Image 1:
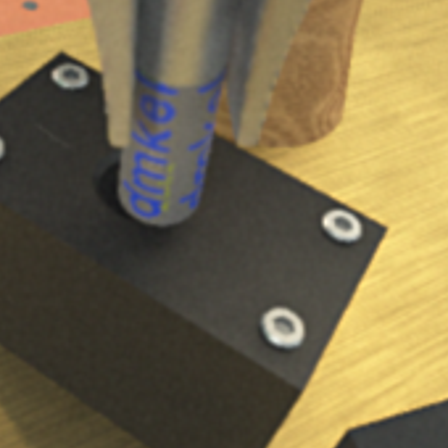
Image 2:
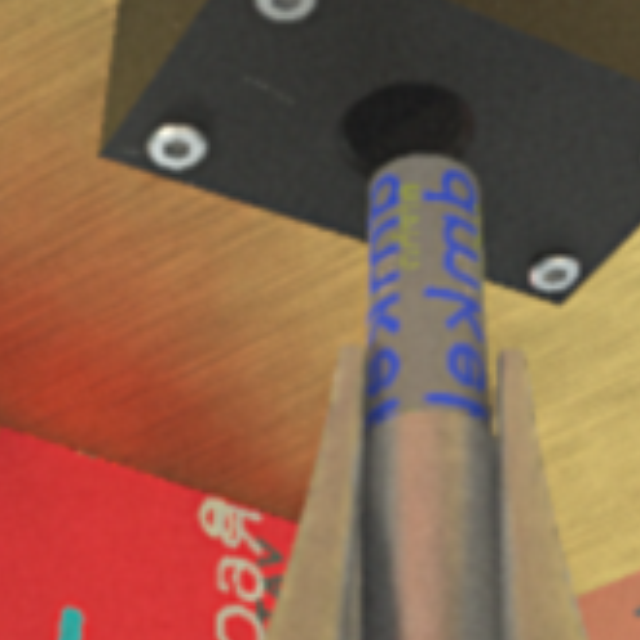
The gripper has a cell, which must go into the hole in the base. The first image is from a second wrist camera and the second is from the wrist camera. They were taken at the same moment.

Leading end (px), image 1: (158, 193)
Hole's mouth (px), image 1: (142, 183)
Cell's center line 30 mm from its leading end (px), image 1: (184, 14)
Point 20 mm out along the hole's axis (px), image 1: (173, 71)
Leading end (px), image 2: (424, 186)
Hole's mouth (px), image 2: (405, 133)
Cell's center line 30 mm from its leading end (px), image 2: (430, 512)
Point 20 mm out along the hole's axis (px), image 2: (434, 312)
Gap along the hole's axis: 3.0 mm
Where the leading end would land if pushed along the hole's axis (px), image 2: (420, 163)
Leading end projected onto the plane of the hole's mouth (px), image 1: (154, 208)
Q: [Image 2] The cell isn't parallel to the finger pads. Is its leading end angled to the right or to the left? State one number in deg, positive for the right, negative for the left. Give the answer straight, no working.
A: -2.3
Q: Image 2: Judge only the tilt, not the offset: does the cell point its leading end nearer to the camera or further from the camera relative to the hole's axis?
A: Nearer
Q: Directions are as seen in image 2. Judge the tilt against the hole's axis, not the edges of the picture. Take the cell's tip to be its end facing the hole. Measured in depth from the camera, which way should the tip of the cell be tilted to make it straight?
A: Away from the camera
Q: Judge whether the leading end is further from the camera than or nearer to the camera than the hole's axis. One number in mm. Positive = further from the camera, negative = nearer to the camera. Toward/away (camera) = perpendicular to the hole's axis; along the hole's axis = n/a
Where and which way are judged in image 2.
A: 4.5
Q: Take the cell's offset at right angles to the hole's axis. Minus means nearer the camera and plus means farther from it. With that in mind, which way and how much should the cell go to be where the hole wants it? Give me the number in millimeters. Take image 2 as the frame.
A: -4.5 mm
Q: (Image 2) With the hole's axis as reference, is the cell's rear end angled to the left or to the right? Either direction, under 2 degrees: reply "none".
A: Left
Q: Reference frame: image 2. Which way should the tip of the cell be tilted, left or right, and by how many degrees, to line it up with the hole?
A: Left, 7.1 degrees
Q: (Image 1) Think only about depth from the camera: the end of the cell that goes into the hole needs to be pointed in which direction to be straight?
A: Toward the camera
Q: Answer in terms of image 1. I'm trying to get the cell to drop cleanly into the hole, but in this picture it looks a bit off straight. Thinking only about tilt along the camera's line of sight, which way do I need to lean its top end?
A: Away from the camera
